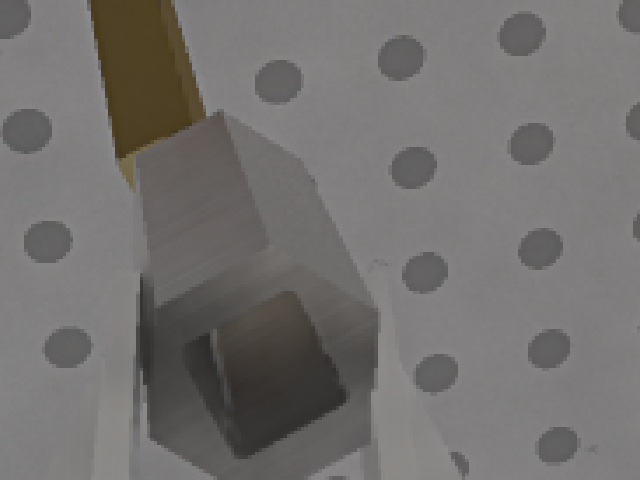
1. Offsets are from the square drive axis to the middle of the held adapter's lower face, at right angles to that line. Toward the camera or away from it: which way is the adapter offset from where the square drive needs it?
Toward

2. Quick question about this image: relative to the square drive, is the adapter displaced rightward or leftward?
It's displaced rightward.

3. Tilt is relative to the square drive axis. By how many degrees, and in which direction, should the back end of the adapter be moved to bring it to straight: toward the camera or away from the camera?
16°, away from the camera

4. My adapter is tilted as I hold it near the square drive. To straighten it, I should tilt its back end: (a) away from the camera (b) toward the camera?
a

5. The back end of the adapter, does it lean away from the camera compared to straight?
No
